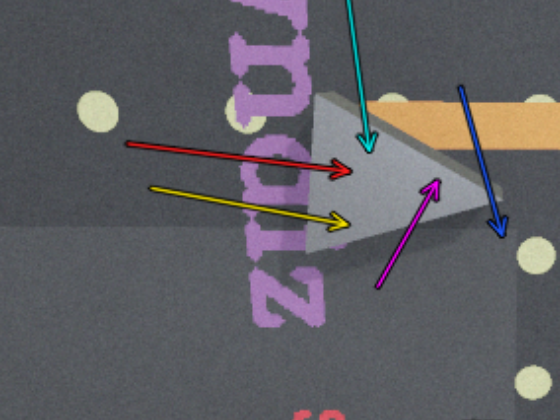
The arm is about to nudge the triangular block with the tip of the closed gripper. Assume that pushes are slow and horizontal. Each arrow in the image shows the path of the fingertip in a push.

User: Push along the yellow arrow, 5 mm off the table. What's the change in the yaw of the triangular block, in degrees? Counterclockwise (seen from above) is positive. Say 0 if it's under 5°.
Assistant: 21
